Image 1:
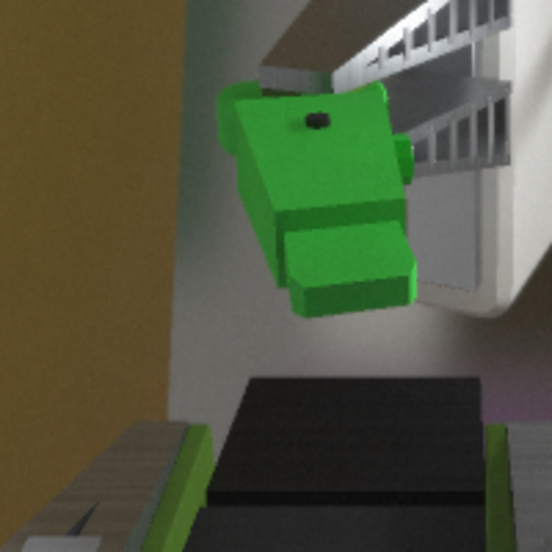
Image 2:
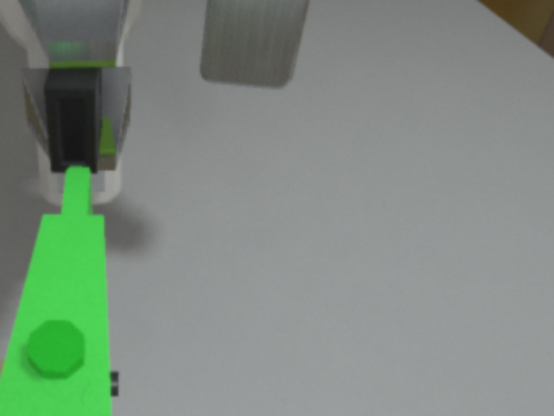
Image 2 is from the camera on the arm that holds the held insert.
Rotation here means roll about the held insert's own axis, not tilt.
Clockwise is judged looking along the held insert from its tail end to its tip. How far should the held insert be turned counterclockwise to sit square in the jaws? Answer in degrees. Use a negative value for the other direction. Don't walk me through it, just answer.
-0.1
